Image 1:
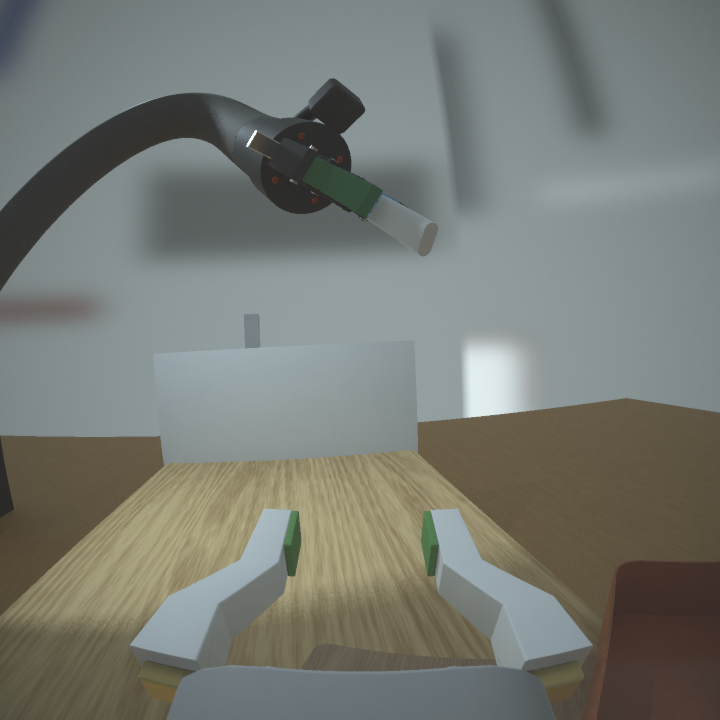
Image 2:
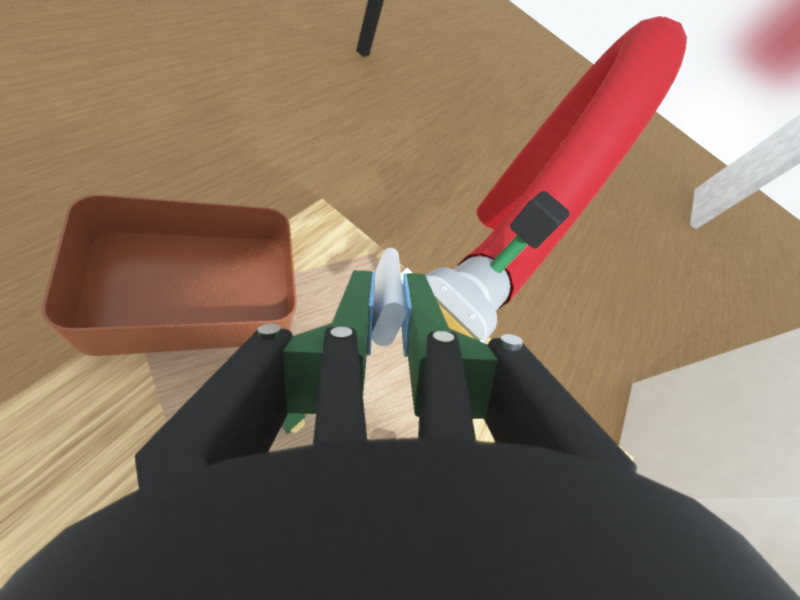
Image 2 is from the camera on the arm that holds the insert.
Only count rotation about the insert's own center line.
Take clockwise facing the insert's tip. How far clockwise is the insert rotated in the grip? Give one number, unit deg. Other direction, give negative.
-19.1
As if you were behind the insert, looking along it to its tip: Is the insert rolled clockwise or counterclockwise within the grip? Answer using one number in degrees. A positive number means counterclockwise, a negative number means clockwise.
-19.1
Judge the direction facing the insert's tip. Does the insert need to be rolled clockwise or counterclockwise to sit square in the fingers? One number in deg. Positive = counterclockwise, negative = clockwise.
-19.1
